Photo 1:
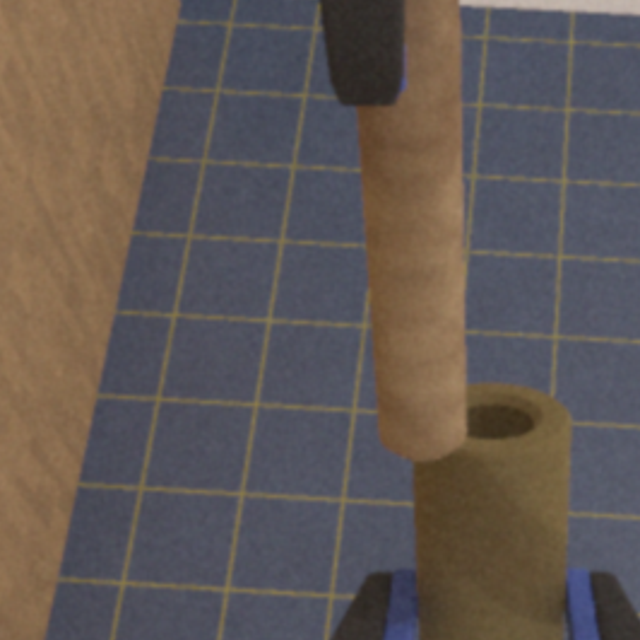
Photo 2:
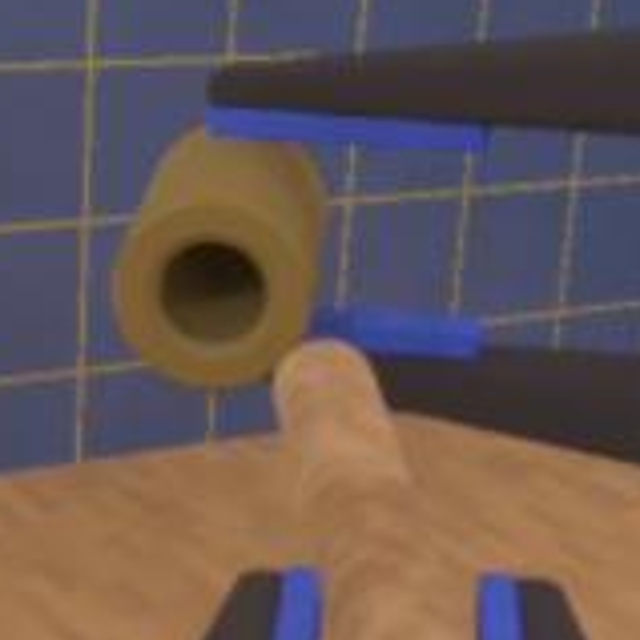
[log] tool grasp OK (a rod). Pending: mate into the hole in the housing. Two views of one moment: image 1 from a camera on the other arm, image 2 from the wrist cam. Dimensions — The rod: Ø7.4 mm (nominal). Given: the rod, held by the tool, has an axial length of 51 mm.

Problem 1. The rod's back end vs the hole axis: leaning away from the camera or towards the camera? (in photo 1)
towards

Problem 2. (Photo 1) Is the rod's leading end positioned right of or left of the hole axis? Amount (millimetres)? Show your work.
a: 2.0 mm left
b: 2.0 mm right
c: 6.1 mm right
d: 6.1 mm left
Tip at [422, 442], hole at [491, 415]
Gap along the axis ≈ 1.5 mm
Pushed straight in, it lands at [423, 457]
Its miss has a component of 68.3 px left
Scale that way ≈ 11.28 px/mm
Offset = 68.3 / 11.28 = 6.1 mm
=> d

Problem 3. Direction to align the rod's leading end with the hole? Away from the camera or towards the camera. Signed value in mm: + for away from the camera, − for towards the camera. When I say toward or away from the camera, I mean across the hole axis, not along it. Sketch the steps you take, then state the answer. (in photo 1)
Photo 1: tip at [422, 442], hole at [491, 415]
Photo 2: tip at [322, 382], hole at [212, 297]
Let g be the gap along the axis, d the offset away from photo 1's camera, and s the offset to the right in photo 1
s ≈ -6.1 mm
In photo 1 it looks -2.3 mm out along the axis: 0.9 g + 0.44 d + 0.01 s = -2.3
In photo 2 it looks 9.5 mm across the axis (right is positive): -0.95 d - 0.3 s = 9.5
Solving: g = 1.5 mm, d = -8.1 mm
=> 8.1
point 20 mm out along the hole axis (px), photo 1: [490, 198]
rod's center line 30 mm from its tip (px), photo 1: [408, 96]
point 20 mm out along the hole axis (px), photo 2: [182, 394]
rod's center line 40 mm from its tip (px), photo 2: [396, 631]
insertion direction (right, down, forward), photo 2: [0.01, -0.40, 0.91]
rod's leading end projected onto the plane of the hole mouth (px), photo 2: [323, 375]
